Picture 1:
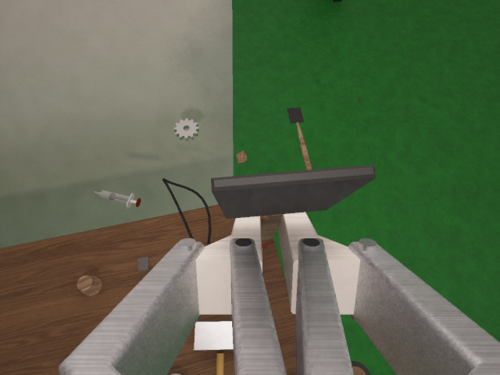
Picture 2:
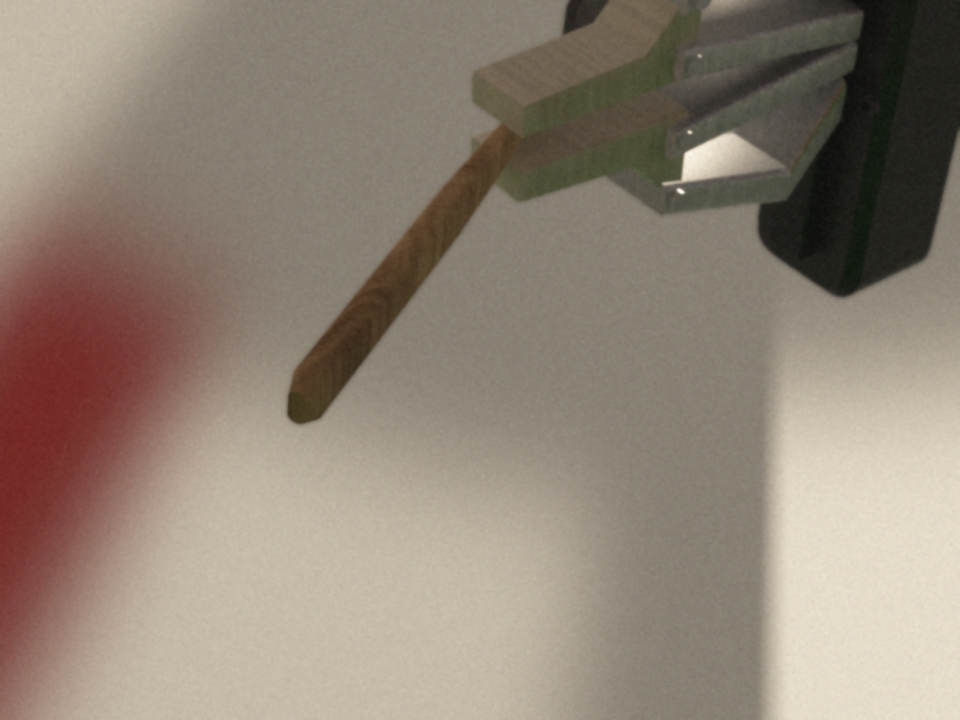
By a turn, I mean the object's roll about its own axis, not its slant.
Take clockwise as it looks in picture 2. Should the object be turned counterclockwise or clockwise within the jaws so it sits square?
counterclockwise

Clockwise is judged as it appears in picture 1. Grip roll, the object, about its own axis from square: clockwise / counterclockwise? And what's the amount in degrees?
5 deg counterclockwise

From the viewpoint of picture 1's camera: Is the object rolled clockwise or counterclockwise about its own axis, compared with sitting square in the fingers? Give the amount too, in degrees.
5 deg counterclockwise
